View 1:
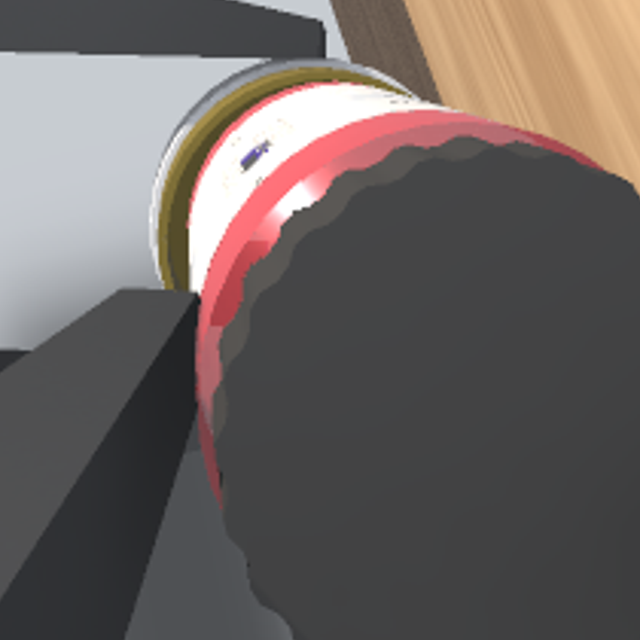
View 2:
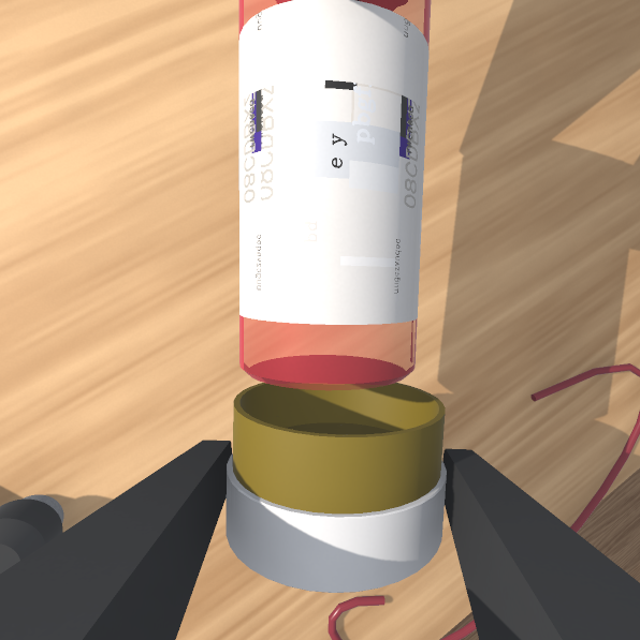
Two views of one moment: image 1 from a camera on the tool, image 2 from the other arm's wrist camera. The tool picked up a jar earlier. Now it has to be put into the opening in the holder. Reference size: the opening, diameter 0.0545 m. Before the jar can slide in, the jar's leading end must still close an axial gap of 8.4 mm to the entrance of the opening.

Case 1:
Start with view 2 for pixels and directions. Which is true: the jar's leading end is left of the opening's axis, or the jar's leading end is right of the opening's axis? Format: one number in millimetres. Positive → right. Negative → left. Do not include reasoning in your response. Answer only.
-3.7
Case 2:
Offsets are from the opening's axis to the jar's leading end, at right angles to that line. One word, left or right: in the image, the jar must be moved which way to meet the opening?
right
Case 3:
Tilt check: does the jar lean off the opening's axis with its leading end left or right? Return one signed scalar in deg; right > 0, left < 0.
1
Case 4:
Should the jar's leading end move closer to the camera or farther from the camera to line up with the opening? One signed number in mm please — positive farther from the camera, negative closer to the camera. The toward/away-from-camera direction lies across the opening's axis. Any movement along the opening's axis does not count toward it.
0.1
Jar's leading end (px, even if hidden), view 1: (330, 219)
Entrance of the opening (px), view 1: (324, 232)
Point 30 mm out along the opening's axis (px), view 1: (347, 266)
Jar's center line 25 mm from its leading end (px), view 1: (349, 243)
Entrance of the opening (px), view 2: (340, 399)
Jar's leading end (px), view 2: (328, 369)
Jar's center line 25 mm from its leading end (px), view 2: (330, 278)
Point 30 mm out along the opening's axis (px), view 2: (345, 291)
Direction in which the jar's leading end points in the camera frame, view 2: [-0.03, 0.99, 0.11]
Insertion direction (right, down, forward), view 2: [-0.05, 0.99, 0.10]
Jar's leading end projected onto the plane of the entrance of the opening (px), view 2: (327, 398)
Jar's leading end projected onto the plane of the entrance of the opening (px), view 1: (324, 211)
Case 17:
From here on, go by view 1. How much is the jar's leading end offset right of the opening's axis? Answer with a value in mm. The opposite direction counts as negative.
-0.1
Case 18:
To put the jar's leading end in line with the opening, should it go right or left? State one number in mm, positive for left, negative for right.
-0.1
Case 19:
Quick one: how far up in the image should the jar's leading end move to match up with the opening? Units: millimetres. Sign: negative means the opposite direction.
-3.7
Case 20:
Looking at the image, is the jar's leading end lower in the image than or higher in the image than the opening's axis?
Higher
